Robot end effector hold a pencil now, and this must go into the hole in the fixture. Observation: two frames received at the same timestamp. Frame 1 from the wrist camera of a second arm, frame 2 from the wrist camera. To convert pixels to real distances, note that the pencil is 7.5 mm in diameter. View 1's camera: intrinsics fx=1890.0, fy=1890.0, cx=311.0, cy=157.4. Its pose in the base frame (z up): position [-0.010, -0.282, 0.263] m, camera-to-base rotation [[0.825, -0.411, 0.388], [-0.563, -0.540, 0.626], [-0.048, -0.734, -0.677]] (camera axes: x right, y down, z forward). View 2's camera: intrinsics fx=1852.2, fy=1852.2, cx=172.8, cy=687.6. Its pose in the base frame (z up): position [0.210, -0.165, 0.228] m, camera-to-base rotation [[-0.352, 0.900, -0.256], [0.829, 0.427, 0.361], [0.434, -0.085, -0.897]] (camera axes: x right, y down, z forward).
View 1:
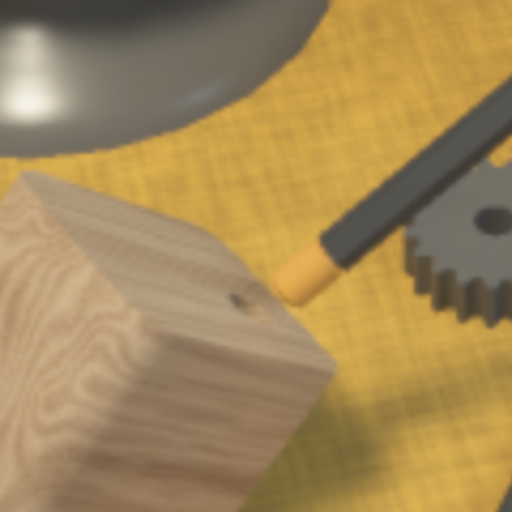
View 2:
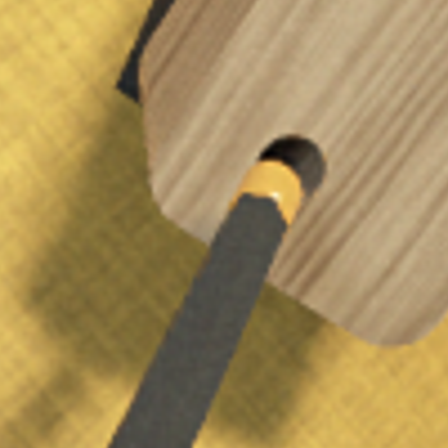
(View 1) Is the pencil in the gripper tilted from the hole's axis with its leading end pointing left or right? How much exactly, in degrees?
Left, 15°
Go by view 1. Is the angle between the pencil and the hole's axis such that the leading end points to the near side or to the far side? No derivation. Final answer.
Far side
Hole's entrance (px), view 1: (251, 309)
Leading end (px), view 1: (283, 294)
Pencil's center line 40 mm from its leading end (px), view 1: (473, 137)
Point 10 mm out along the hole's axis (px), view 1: (286, 260)
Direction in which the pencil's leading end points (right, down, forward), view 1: [-0.75, 0.63, 0.22]
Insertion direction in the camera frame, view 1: [-0.56, 0.81, 0.19]
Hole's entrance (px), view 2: (290, 170)
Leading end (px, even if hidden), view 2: (271, 189)
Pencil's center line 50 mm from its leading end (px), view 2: (186, 370)
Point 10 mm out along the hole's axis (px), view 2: (298, 201)
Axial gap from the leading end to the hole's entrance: 5.2 mm
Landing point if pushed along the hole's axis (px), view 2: (267, 173)
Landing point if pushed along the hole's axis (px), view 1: (265, 319)
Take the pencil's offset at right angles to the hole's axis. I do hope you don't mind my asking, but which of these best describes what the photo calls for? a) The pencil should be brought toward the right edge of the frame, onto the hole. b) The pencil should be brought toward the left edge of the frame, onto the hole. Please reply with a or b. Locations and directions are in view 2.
a
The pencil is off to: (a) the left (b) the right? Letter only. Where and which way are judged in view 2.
a
